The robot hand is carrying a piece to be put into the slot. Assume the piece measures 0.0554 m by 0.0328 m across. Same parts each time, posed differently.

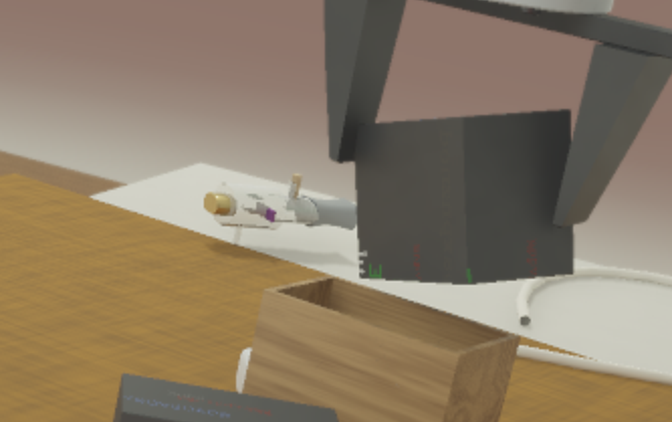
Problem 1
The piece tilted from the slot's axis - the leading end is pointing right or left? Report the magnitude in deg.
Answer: right, 15 degrees
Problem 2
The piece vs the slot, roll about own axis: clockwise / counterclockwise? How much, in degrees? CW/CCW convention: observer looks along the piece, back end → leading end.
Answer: clockwise, 32 degrees
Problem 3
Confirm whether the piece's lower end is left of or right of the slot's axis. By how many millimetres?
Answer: right, 16.4 mm
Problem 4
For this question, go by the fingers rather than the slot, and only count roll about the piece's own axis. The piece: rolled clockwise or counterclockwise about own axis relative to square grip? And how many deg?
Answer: clockwise, 32 degrees
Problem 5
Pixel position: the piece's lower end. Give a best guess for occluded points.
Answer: (463, 276)

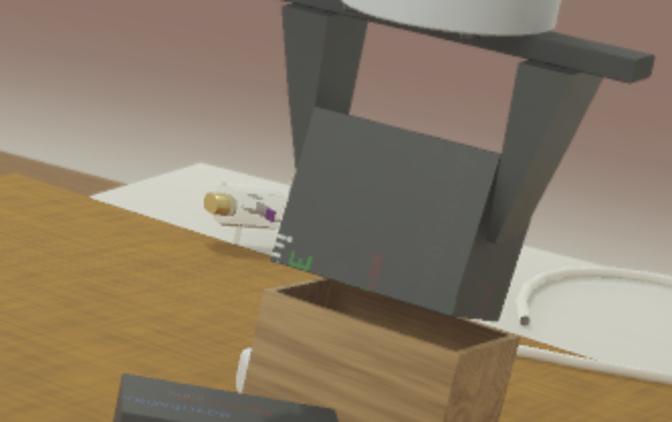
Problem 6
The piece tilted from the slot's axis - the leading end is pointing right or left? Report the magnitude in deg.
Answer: left, 4 degrees
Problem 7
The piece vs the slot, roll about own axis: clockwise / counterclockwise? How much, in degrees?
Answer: 0 degrees
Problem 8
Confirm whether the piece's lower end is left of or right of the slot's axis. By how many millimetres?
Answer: left, 3.5 mm
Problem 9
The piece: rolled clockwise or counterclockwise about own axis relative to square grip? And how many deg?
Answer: 0 degrees
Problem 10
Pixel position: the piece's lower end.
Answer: (383, 291)

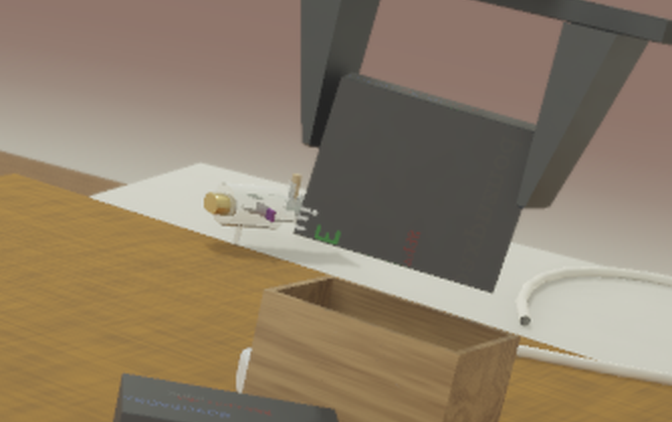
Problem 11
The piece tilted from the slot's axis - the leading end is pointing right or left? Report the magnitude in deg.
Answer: left, 5 degrees
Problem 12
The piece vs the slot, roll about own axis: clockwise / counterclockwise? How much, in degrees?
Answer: counterclockwise, 23 degrees
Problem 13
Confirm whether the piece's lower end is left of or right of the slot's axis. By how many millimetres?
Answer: left, 2.6 mm
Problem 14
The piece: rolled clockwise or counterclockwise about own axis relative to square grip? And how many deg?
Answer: counterclockwise, 24 degrees
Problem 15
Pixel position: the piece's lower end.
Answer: (395, 256)

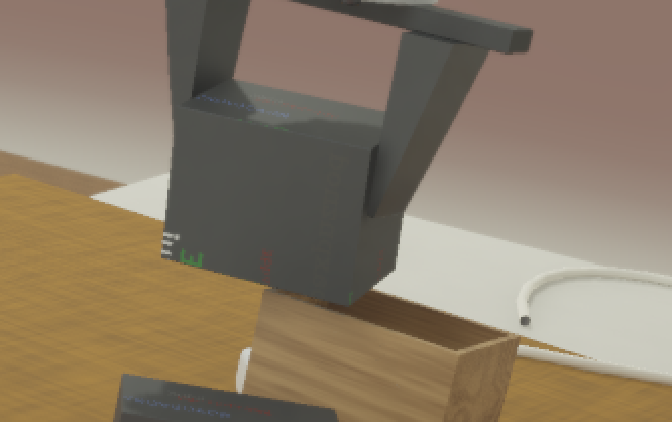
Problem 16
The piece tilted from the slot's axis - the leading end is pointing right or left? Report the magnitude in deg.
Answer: right, 4 degrees
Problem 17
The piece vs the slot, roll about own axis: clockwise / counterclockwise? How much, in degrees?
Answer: counterclockwise, 8 degrees
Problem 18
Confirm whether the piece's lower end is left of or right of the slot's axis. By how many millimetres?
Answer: left, 33.1 mm
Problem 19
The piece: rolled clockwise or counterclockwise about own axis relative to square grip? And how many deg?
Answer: counterclockwise, 8 degrees
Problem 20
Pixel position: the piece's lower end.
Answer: (278, 264)

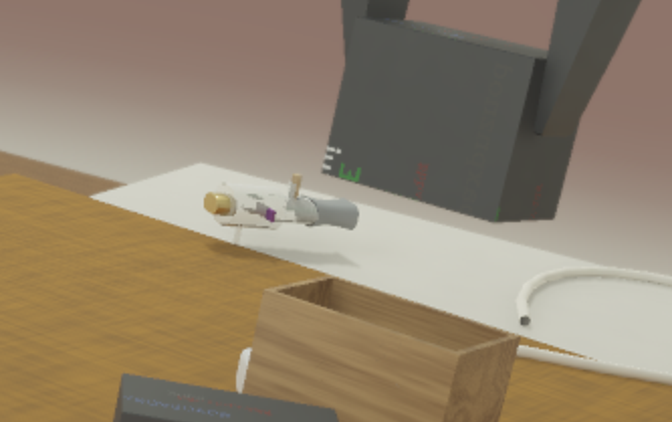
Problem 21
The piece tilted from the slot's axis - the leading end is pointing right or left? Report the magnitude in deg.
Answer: 0 degrees
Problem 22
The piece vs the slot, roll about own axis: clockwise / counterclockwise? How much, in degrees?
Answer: clockwise, 5 degrees
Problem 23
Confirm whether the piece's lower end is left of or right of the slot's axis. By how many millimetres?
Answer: right, 4.5 mm
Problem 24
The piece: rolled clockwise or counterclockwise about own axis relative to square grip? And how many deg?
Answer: 0 degrees
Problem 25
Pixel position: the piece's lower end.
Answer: (436, 196)

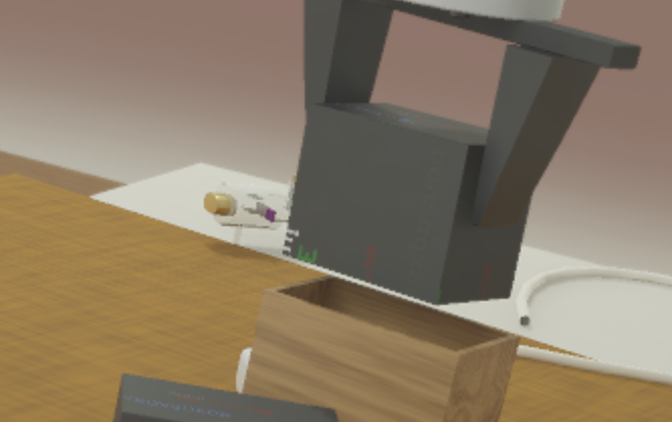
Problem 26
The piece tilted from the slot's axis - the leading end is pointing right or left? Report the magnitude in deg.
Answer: right, 2 degrees
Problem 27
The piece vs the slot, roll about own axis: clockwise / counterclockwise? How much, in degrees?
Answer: clockwise, 11 degrees
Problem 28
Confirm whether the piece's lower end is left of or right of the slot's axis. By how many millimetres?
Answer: left, 1.6 mm
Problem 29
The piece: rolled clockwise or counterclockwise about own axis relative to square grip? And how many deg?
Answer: 0 degrees
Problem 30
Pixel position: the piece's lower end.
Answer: (394, 276)

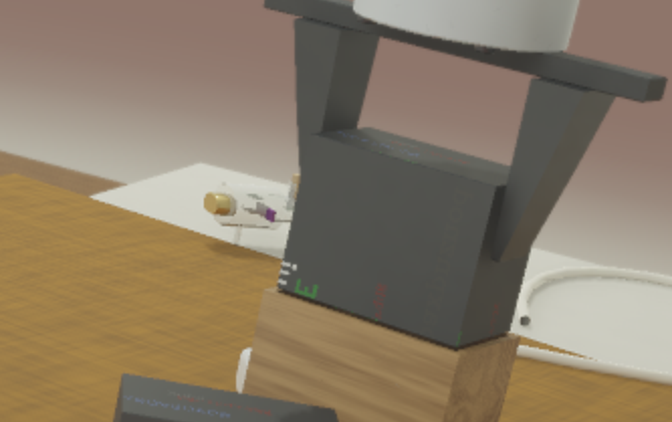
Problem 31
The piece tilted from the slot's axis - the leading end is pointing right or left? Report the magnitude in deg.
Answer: 0 degrees
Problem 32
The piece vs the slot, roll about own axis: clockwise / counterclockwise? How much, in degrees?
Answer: 0 degrees
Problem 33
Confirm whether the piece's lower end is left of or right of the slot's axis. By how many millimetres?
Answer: 0.0 mm
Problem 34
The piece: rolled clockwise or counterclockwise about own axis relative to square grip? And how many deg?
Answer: 0 degrees
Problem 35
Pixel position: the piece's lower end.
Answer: (392, 309)

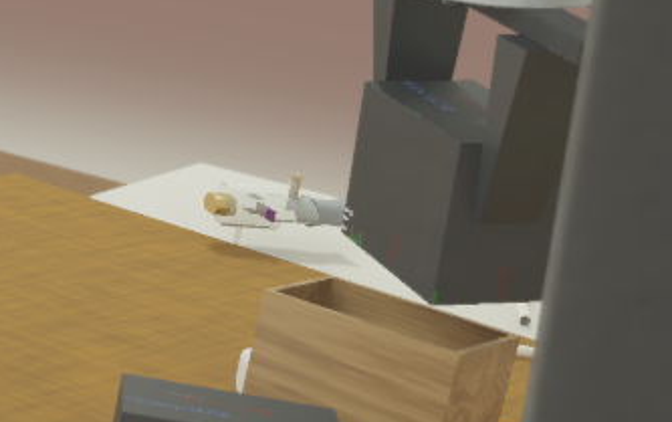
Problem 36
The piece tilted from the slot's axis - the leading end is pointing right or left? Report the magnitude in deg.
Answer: right, 3 degrees
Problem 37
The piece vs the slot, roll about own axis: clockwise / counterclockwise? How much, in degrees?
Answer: clockwise, 35 degrees
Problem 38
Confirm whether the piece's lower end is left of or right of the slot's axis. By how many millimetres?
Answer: right, 9.4 mm
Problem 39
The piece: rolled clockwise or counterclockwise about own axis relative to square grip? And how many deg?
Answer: 0 degrees
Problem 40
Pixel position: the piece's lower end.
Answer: (439, 266)
